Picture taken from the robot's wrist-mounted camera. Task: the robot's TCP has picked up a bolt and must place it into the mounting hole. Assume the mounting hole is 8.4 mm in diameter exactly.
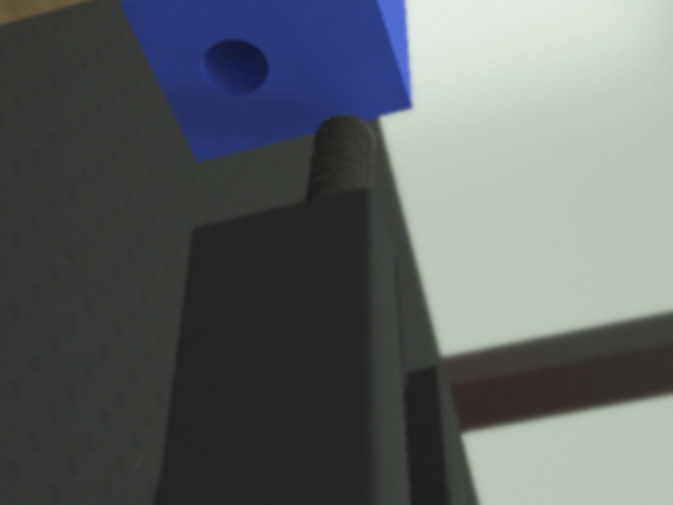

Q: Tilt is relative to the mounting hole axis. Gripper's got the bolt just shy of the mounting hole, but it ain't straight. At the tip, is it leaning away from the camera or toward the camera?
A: Away

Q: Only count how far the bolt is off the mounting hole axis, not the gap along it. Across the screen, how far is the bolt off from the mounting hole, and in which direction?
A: 14 mm to the right

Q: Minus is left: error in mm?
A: 14 mm

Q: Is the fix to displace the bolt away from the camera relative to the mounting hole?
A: No

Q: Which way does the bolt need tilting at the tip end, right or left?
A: Left
